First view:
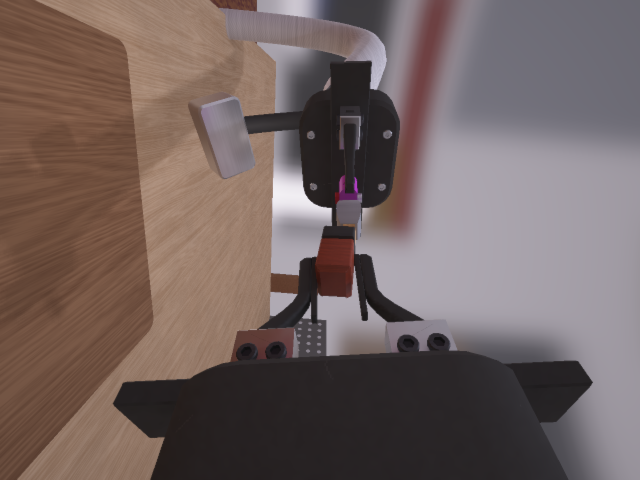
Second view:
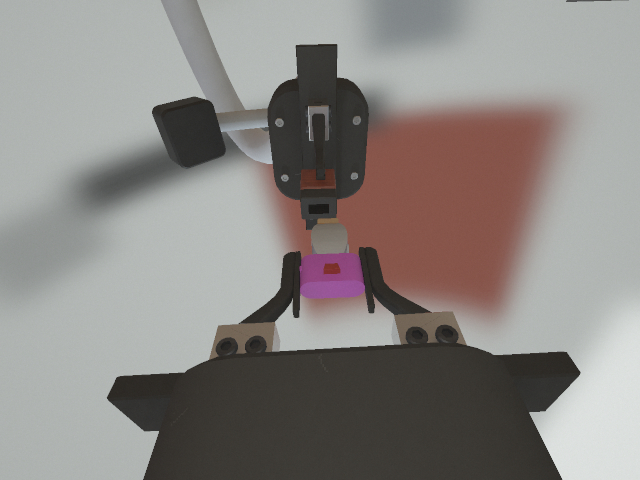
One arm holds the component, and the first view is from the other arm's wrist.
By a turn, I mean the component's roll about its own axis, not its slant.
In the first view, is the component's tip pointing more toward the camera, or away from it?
toward
